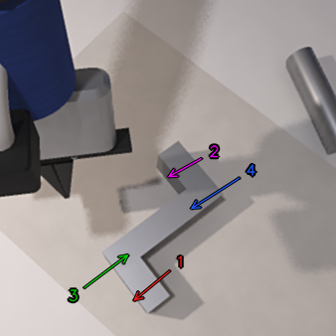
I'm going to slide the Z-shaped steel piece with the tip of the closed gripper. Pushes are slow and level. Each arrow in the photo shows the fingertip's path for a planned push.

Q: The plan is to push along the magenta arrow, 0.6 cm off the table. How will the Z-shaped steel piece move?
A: It slides, and turns counterclockwise by about 10° (seen from above).

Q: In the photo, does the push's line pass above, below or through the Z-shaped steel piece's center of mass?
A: Above it

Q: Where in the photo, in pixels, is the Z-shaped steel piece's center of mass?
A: [162, 226]

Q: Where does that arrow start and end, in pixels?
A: From [201, 158] to [168, 176]
